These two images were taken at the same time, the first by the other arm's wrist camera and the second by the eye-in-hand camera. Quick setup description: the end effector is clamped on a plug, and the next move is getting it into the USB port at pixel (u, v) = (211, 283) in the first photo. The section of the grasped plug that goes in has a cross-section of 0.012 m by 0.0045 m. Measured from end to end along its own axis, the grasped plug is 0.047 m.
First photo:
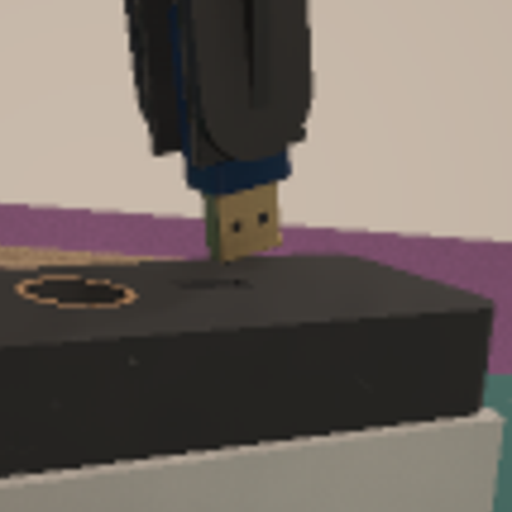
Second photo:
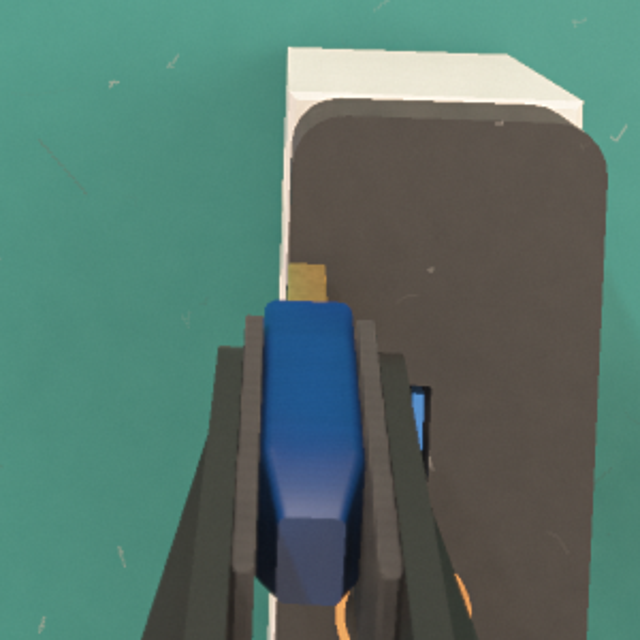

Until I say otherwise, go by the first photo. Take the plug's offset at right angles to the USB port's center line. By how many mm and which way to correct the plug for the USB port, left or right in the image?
4.8 mm left
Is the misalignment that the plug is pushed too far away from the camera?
Yes
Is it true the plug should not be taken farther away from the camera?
Yes
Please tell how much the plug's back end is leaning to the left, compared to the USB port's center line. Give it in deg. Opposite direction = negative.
10
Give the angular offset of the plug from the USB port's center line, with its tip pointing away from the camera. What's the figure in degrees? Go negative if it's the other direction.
8
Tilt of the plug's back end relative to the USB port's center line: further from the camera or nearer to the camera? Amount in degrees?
Nearer, 8°
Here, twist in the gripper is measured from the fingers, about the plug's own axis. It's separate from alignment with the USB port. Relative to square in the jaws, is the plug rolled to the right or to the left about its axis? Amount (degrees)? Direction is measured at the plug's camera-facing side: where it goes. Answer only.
0°
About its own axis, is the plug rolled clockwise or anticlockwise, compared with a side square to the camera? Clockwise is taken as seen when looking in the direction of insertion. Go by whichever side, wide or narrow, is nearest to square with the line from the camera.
Anticlockwise
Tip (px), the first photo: (245, 252)
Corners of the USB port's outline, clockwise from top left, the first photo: (168, 282), (235, 278), (254, 285), (185, 289)
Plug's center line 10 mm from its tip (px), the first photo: (240, 194)
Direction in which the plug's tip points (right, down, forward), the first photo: [0.12, 0.95, 0.29]
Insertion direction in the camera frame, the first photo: [-0.07, 0.98, 0.19]
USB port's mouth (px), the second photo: (410, 434)
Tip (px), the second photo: (305, 307)
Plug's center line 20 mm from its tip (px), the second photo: (306, 397)
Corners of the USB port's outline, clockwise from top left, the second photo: (392, 384), (431, 386), (428, 483), (389, 481)
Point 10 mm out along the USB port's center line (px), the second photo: (418, 466)
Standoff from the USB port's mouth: 1.4 mm
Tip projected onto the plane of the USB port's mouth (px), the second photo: (304, 304)
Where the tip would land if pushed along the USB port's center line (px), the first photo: (244, 260)
